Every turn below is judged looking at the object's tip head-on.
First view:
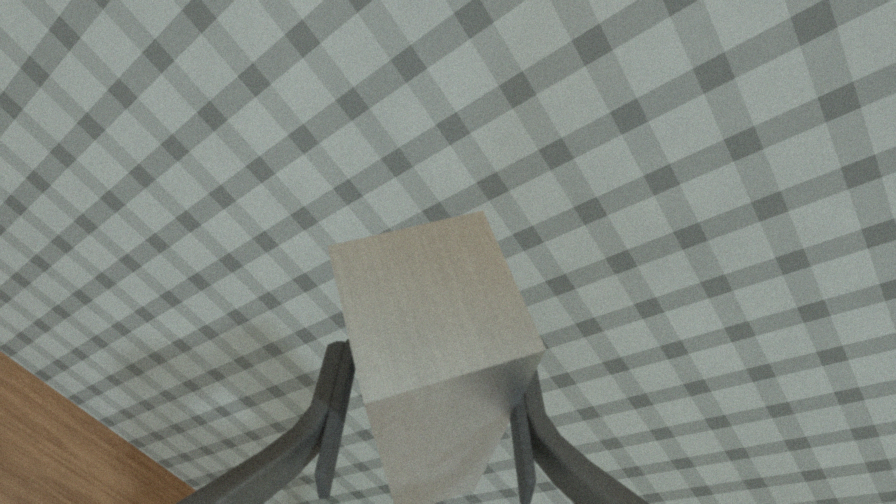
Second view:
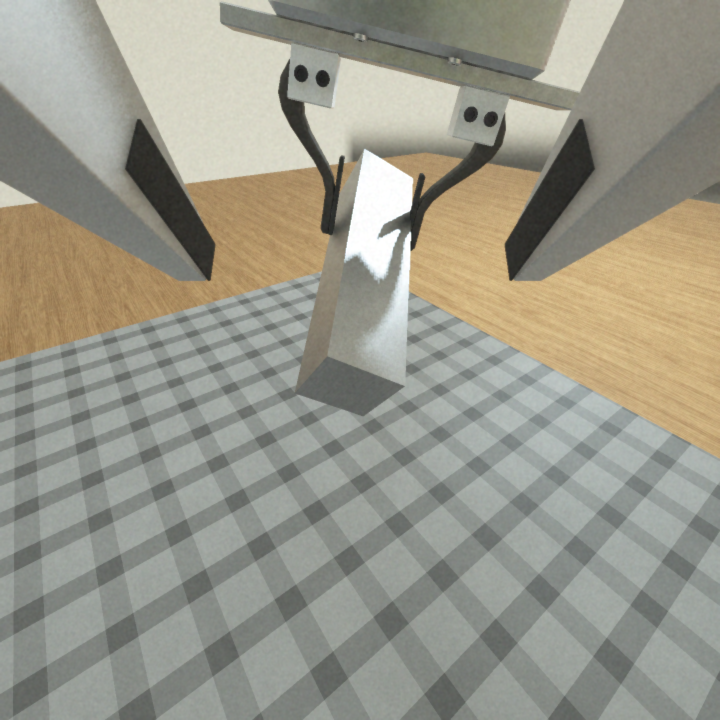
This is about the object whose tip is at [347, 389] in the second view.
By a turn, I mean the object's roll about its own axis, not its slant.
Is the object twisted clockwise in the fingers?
Yes
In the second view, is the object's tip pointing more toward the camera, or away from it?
Toward
